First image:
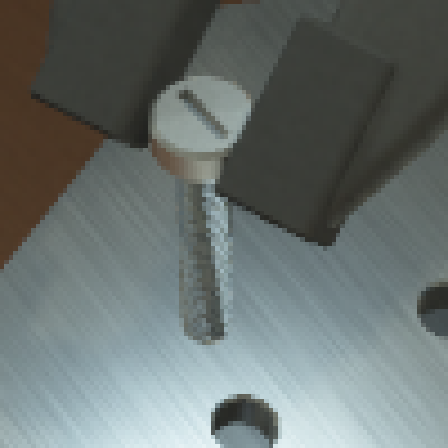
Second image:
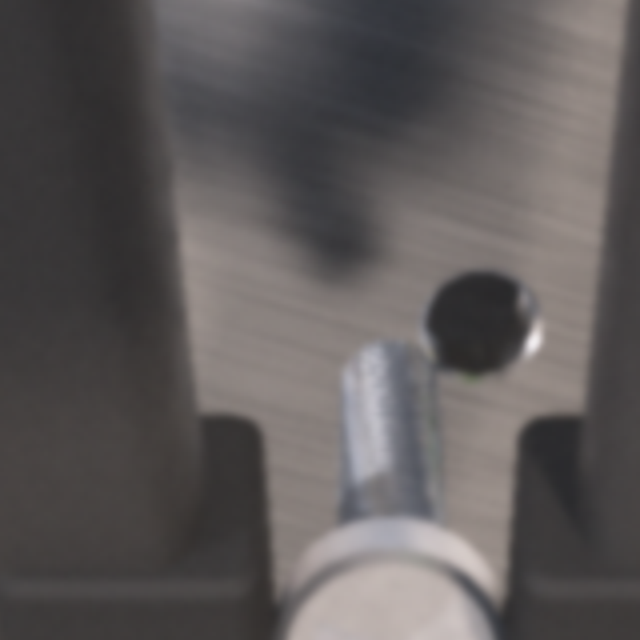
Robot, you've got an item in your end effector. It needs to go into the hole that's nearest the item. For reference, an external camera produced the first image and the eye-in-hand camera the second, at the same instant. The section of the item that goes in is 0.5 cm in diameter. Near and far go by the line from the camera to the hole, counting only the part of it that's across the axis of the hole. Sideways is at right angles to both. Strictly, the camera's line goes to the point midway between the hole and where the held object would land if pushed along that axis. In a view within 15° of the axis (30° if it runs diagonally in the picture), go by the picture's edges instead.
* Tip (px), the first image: [207, 324]
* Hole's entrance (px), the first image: [245, 425]
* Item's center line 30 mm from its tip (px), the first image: [203, 117]
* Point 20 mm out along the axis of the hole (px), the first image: [267, 310]
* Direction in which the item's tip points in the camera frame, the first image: [0.09, 0.64, 0.76]
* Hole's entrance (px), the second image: [480, 326]
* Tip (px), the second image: [390, 382]
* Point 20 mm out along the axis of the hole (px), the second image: [547, 475]
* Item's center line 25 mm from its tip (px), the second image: [390, 601]
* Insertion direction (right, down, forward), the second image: [-0.13, -0.44, 0.89]
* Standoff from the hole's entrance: 10.2 mm
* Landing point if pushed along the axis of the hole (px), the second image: [365, 311]
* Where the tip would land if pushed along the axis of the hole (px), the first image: [197, 381]
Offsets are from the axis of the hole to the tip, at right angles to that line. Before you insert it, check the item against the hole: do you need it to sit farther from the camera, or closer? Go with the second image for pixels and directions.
Farther
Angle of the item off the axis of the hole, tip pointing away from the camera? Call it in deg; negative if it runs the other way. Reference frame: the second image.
3
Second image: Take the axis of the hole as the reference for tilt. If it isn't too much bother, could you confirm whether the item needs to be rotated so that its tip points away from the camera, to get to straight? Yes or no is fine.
No
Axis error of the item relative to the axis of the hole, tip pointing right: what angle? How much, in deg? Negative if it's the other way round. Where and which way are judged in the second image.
7
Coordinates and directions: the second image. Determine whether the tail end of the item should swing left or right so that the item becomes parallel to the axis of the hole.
Right
